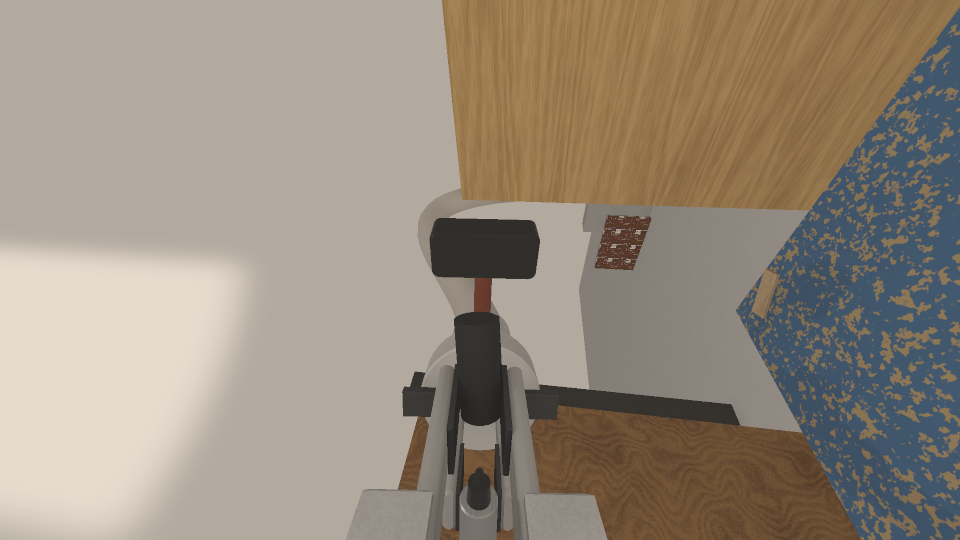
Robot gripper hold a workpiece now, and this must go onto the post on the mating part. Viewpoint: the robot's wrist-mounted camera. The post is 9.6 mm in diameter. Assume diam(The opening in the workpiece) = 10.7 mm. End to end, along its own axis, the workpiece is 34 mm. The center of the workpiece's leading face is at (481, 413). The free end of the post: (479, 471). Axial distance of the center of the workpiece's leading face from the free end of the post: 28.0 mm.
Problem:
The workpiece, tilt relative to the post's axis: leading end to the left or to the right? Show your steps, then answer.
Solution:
Leading end at (481, 413)
30 mm back along its center line: (476, 329)
If it were straight, that would be at (483, 335)
The difference has a component of 7.5 px to the left
At about 3.12 px/mm, that's 7.5 / 3.12 = 2.4 mm
Its rear end leans asin(2.4 / 30) = 5° that way, so its leading end points to the right
So: Right

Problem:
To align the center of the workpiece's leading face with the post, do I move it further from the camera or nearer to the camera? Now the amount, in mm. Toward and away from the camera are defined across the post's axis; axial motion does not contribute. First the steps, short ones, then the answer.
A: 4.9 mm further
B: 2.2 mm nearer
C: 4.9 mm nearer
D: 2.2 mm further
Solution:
Leading end at (481, 413), post at (479, 471)
Gap along the axis ≈ 28.0 mm
Pushed straight on, it lands at (479, 476)
Its miss has a component of 5.2 px nearer to the camera
Scale that way ≈ 2.41 px/mm
Offset = 5.2 / 2.41 = 2.2 mm
So: D

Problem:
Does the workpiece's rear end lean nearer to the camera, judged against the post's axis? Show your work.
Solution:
If it were straight, the workpiece would be seen about 49° from end-on
It's seen about 57° from end-on
Its rear end leans 57 - 49 = 8° further from the camera, so its leading end points nearer to the camera
So: No
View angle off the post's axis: 41°
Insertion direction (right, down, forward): [-0.02, 0.95, 0.30]
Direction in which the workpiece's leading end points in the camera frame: [0.06, 0.99, 0.16]
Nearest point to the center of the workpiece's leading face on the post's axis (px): (481, 409)
